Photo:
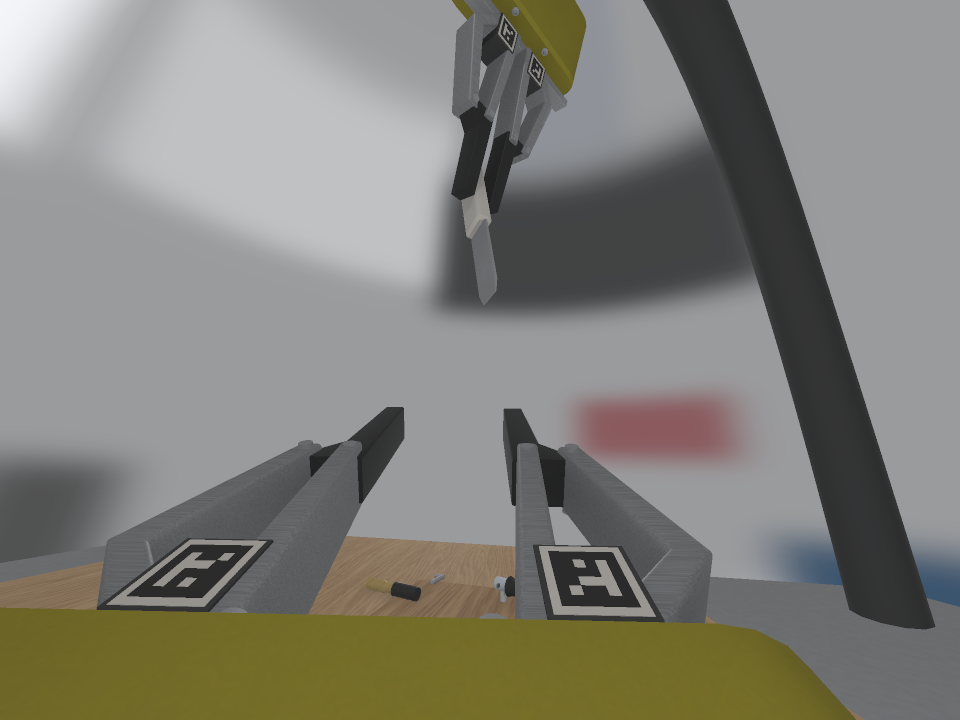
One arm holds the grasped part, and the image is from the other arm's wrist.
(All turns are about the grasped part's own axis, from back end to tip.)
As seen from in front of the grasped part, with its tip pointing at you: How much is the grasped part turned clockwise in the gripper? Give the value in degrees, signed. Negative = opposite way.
-16
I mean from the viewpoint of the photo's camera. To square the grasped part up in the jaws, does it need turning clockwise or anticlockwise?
clockwise
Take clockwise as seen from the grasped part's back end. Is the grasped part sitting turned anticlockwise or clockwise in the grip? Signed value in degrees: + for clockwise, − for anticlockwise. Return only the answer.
16
